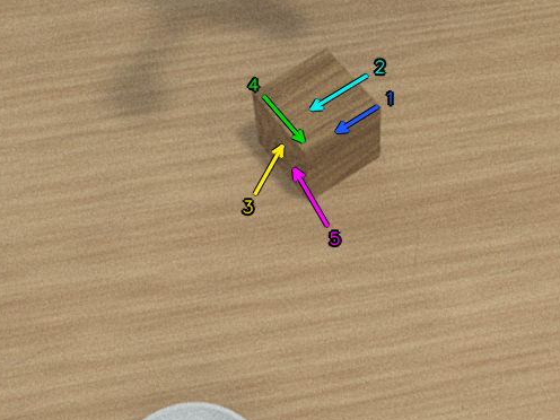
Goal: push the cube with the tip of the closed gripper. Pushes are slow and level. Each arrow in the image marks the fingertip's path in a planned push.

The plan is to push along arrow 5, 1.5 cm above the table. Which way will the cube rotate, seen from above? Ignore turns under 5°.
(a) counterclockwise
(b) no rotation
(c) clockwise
c
